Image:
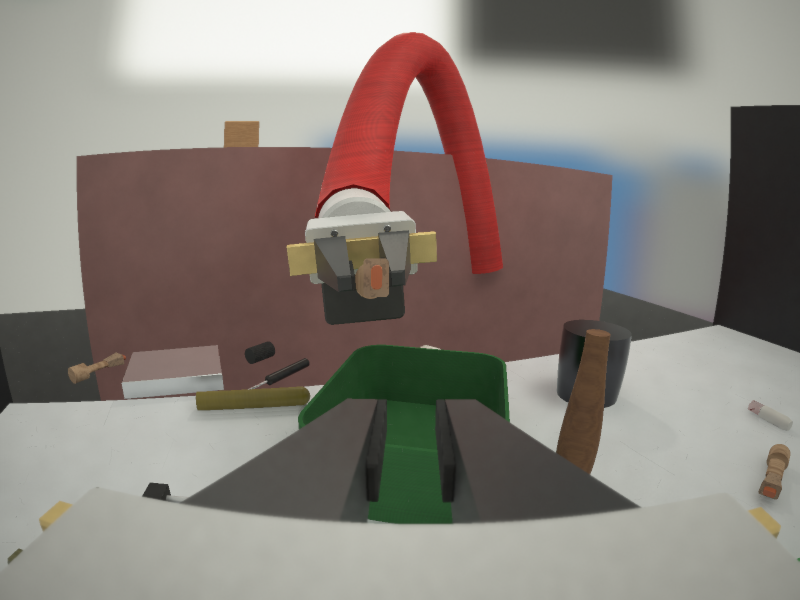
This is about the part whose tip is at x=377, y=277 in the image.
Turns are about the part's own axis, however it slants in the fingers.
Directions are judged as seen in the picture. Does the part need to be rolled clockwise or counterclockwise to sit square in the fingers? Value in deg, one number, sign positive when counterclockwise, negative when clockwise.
6
